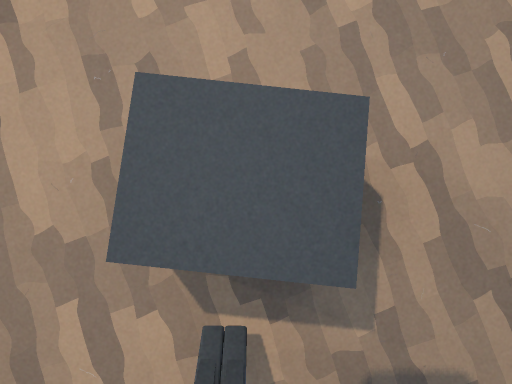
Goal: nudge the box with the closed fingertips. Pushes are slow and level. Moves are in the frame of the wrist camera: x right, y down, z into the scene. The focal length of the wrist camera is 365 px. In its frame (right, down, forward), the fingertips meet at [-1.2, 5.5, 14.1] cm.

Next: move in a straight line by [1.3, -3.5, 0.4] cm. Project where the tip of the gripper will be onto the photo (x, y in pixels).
[258, 241]

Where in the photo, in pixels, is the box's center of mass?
[244, 189]

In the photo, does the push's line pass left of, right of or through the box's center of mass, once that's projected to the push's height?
Right of it

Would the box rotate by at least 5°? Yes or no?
Yes
